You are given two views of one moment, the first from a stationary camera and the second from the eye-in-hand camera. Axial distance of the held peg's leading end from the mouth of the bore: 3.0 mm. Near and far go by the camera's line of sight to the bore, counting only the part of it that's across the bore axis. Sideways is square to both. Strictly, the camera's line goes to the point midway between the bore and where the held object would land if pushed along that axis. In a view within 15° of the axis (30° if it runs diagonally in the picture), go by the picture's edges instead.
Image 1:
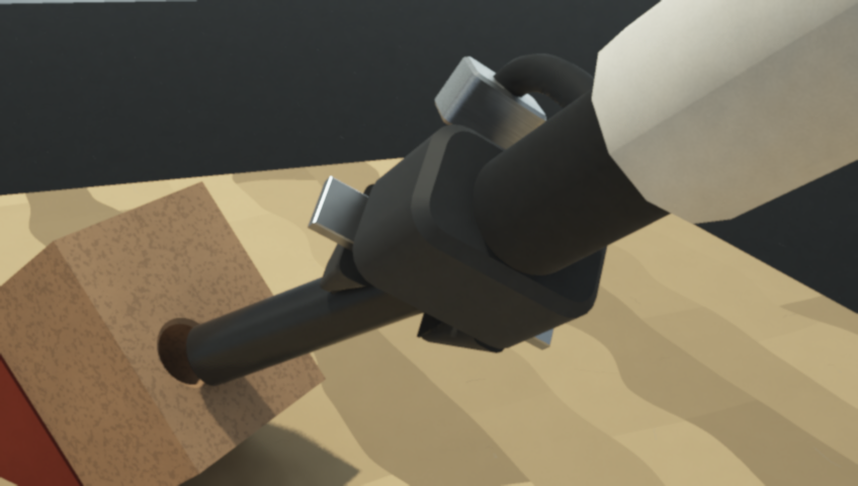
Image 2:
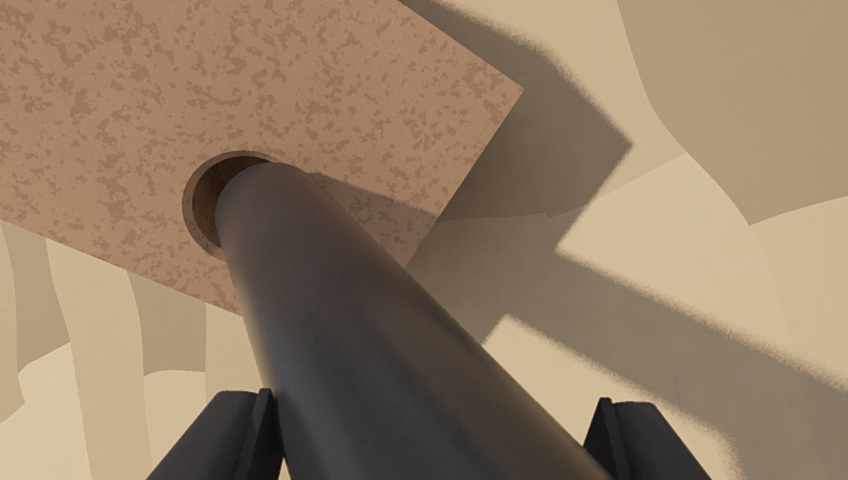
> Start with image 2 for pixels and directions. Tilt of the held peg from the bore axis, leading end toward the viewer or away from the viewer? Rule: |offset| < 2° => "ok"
away

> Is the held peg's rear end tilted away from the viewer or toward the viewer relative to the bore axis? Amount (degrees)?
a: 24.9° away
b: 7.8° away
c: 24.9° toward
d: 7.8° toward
d

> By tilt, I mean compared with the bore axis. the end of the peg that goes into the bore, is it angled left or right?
left

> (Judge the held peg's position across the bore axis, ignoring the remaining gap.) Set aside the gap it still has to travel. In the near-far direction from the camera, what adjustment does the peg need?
Move it farther from the camera.

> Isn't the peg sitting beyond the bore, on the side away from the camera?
No

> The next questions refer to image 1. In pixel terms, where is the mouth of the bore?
(189, 352)

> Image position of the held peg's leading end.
(204, 356)

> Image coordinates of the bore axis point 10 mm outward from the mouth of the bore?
(202, 343)

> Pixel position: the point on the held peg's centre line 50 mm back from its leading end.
(299, 321)

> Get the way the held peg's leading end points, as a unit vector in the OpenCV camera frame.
[-0.86, 0.33, 0.40]

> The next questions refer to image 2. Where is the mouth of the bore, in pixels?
(248, 211)

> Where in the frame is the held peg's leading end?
(271, 214)

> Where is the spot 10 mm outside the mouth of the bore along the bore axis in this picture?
(244, 226)

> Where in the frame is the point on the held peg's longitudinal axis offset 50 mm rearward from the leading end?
(322, 297)

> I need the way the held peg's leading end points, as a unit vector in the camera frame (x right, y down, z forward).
[-0.41, -0.33, 0.85]

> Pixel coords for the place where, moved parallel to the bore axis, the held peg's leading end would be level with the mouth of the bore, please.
(272, 209)

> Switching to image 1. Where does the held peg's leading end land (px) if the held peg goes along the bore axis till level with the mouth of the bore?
(200, 359)

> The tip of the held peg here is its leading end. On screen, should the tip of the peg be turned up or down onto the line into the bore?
down

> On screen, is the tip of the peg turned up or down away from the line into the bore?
up
